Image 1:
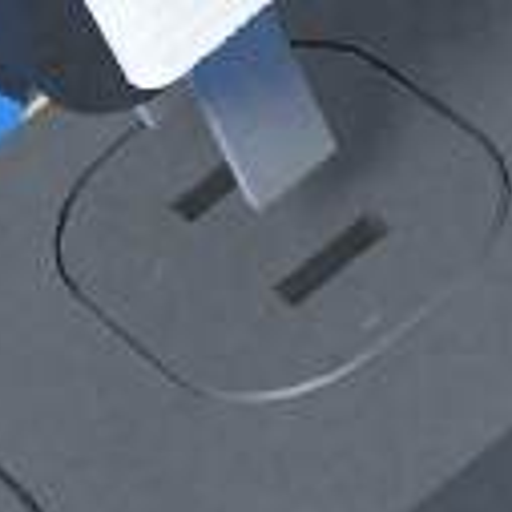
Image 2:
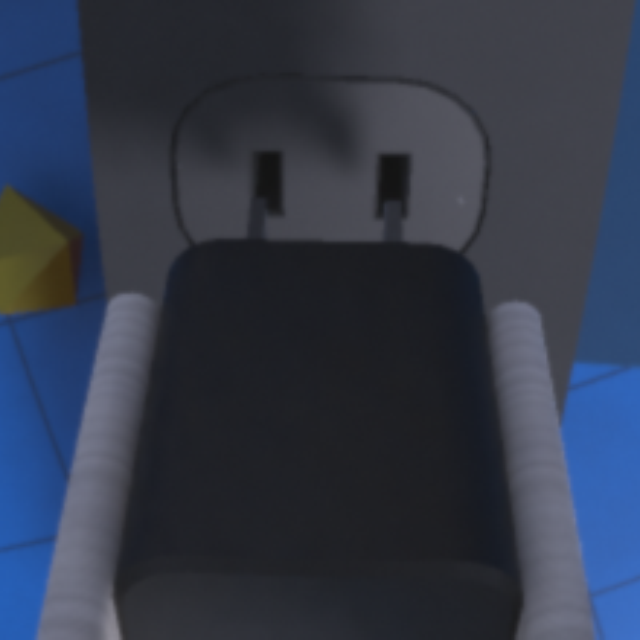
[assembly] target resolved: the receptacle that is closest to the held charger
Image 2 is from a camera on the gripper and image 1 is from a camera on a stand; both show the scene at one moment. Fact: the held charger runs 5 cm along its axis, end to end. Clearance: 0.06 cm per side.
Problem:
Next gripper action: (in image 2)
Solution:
It's lined up and straight, so push it straight in.
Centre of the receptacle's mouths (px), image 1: (275, 214)
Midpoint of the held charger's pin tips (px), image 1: (240, 138)
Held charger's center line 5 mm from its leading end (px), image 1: (213, 82)
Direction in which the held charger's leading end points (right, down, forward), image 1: [0.38, 0.53, 0.75]
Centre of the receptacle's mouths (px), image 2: (329, 185)
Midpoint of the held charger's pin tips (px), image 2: (325, 223)
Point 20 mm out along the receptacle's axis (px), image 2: (327, 317)
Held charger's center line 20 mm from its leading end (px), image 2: (322, 367)
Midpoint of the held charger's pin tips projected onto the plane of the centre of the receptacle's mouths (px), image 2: (326, 183)
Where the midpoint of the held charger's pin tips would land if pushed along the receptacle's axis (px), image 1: (275, 209)
